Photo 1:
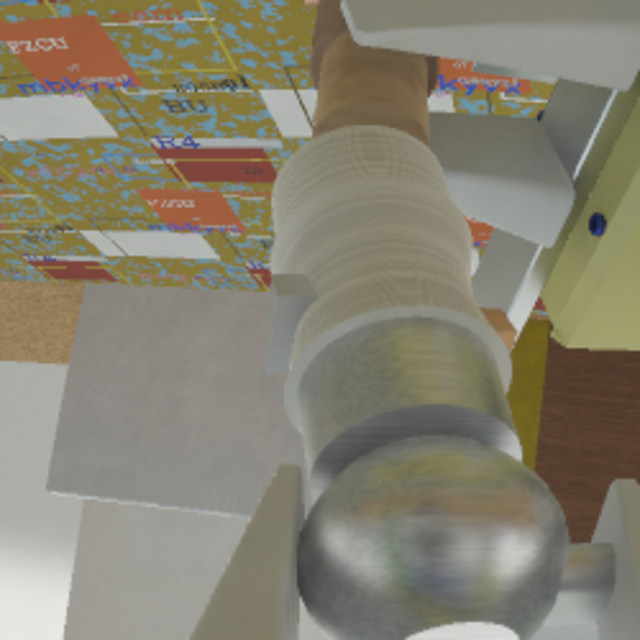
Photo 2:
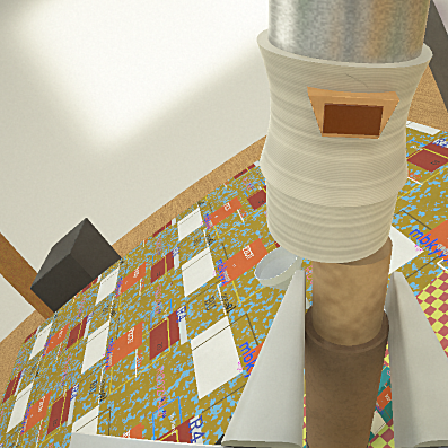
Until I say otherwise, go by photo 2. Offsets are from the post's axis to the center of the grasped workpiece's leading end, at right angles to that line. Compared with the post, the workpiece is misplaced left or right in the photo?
Left
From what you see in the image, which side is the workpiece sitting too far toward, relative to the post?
The left
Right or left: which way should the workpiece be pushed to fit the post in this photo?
It should be pushed to the right.
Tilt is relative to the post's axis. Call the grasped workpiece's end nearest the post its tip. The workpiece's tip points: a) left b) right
a
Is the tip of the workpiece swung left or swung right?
It's swung left.
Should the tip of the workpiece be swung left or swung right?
It should be swung right.
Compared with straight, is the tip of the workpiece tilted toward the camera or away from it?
The tip is tilted 9° away from the camera.
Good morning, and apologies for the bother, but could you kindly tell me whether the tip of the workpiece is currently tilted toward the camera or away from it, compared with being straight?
Away
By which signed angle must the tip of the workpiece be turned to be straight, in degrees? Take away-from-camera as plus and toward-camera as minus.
-9°
